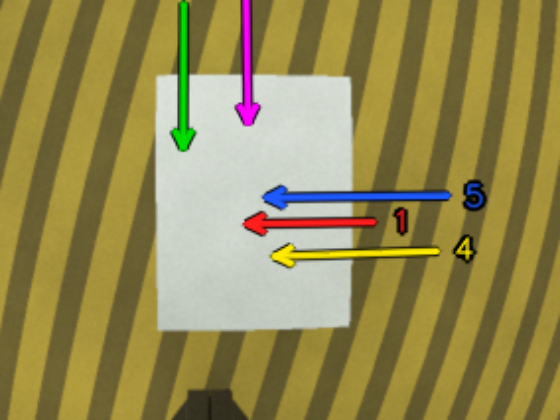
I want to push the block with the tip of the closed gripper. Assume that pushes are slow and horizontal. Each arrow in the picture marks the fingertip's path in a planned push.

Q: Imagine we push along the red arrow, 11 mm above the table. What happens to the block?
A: It slides, and turns clockwise by about 25° (seen from above).
